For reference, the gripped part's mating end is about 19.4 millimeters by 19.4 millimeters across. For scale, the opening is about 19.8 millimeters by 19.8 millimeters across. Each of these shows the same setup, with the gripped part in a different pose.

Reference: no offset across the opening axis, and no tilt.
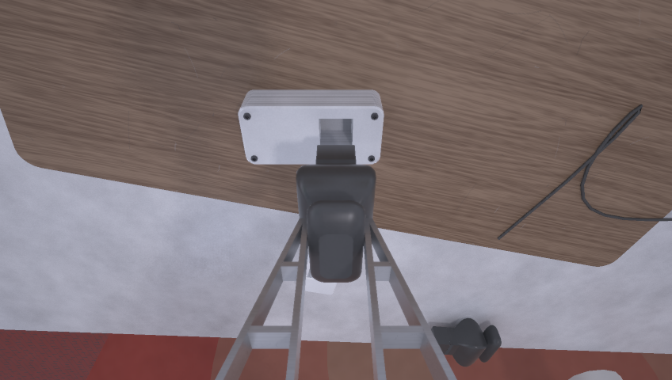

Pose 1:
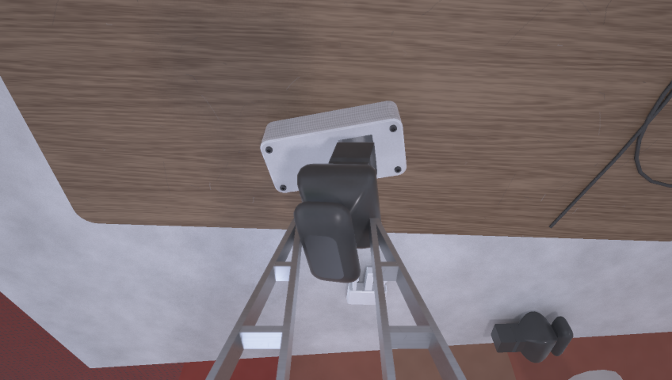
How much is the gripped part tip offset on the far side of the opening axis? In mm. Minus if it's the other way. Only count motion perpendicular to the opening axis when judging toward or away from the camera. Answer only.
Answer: -10.6
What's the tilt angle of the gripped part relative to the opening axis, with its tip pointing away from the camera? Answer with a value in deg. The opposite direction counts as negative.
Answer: -2
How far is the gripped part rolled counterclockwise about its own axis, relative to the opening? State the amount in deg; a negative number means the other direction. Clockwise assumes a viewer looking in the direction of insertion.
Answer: -3
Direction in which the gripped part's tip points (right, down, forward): [0.24, -0.65, 0.72]

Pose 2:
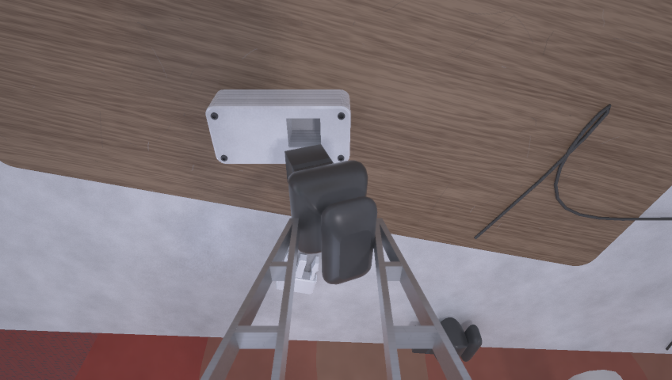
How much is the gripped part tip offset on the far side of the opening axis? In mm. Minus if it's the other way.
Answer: -1.2
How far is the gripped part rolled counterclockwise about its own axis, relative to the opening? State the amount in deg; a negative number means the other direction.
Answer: -1
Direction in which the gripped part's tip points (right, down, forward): [-0.36, -0.59, 0.72]
